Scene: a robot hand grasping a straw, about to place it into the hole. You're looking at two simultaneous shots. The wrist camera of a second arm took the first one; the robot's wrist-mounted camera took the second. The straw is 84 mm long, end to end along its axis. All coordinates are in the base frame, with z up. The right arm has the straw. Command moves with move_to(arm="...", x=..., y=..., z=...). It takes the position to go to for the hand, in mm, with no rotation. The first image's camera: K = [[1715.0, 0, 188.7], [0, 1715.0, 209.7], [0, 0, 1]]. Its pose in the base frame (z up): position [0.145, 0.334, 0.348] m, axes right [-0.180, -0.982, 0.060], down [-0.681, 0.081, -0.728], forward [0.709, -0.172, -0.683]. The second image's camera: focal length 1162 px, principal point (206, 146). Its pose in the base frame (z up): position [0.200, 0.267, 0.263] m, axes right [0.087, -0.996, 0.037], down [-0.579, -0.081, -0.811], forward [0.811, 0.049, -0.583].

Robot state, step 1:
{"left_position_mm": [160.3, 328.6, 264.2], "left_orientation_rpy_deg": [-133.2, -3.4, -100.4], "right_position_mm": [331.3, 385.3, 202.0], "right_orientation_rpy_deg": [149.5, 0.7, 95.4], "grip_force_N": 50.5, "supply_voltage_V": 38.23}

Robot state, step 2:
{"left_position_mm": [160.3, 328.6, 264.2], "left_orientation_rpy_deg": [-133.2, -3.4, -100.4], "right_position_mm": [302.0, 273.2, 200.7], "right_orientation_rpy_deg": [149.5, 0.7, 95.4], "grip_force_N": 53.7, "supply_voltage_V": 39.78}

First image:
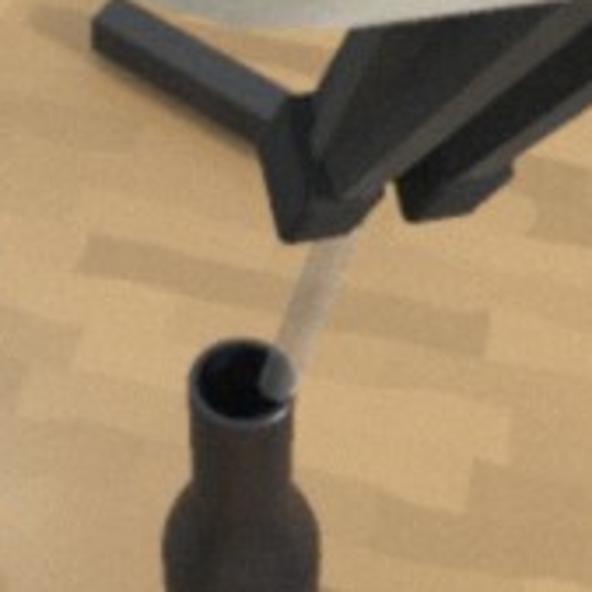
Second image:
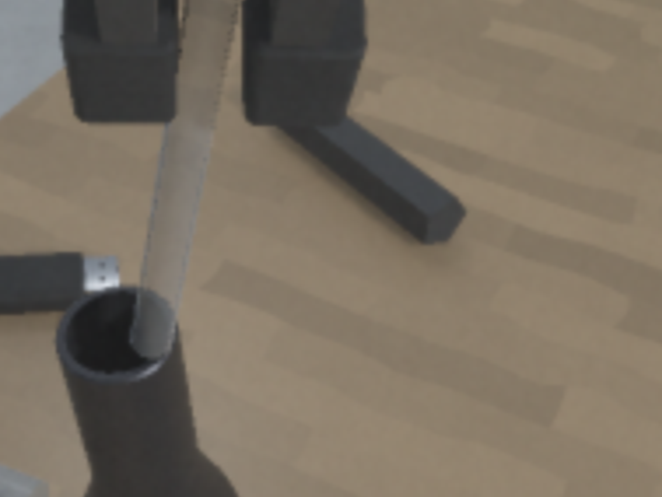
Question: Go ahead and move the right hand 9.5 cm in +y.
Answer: move_to(arm="right", x=302.0, y=368.2, z=200.7)
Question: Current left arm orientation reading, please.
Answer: [-133.2, -3.4, -100.4]
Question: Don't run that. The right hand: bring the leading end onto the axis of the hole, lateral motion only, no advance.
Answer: move_to(arm="right", x=304.2, y=278.2, z=200.5)
